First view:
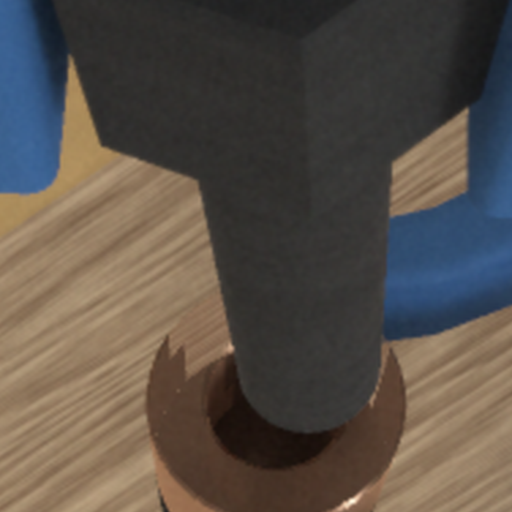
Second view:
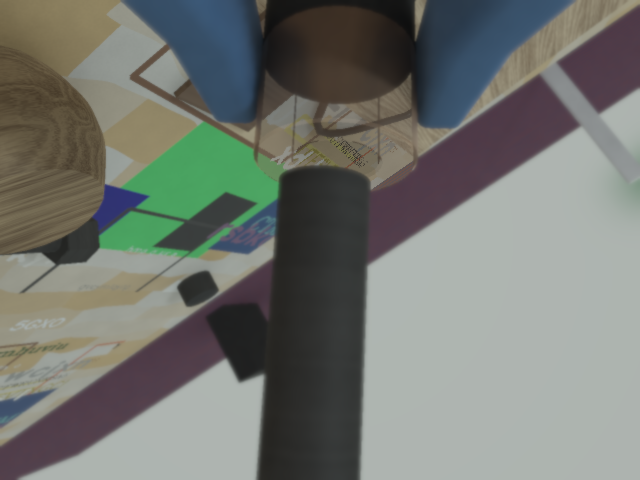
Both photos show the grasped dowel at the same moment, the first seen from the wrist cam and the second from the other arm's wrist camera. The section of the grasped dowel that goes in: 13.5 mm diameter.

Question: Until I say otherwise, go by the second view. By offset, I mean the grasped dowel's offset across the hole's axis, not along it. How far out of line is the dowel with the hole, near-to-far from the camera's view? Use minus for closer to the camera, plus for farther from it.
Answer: -3.1 mm
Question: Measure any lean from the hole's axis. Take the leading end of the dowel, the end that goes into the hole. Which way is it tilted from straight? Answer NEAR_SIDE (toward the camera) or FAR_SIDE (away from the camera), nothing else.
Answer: NEAR_SIDE
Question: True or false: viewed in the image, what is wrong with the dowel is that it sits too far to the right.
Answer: False
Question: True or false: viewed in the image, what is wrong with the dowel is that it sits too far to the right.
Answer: False
